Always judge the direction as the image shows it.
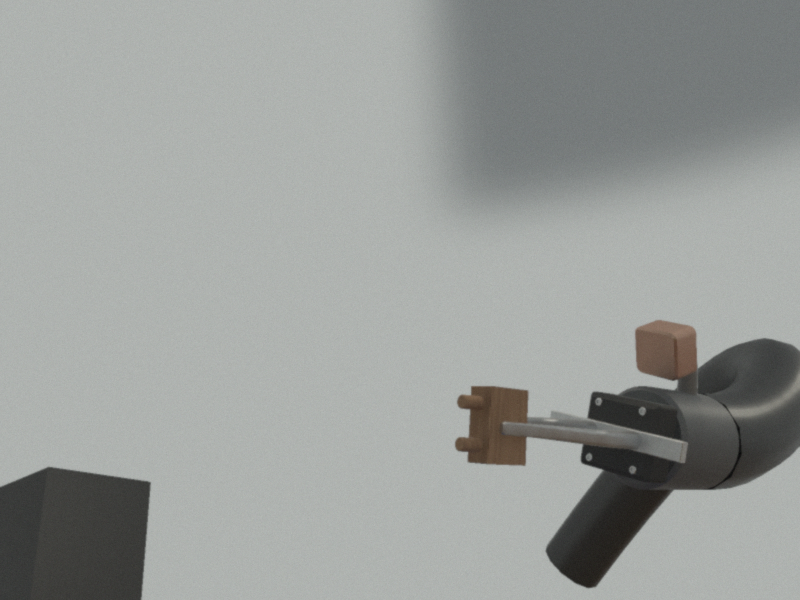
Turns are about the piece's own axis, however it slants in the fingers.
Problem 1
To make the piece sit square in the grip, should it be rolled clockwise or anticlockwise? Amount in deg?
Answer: 9.6° clockwise
